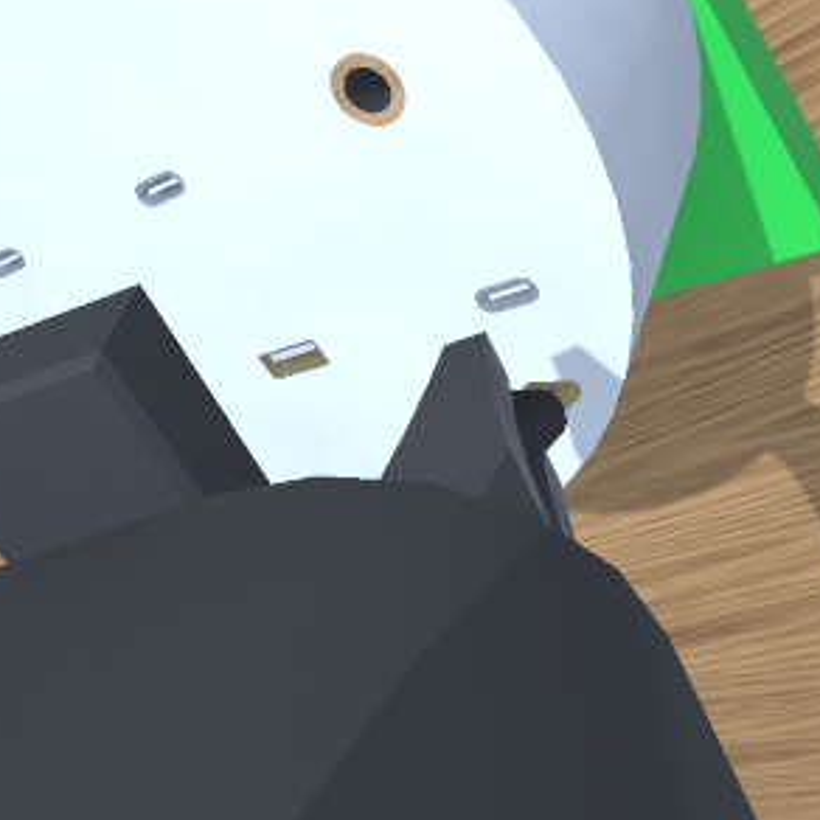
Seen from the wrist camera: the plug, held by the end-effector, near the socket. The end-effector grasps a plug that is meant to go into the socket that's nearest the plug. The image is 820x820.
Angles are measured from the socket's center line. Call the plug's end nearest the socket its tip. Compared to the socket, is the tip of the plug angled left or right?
Right.

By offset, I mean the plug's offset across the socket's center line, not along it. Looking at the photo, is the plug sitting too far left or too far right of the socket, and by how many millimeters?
Too far right, 10.8 mm

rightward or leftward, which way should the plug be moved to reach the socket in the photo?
leftward

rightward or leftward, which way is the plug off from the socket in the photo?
rightward

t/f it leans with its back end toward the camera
true

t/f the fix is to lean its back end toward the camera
false

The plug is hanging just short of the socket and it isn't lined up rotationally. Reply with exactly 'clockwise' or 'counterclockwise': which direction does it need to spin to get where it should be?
counterclockwise

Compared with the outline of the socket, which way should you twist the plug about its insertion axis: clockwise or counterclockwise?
Twist it counterclockwise.

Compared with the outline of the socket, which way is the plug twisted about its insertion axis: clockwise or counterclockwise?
It's twisted clockwise.

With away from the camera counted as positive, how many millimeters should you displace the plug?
-2.4 mm

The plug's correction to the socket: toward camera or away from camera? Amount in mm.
Toward camera, 2.4 mm.

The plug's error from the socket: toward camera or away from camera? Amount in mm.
Away from camera, 2.4 mm.
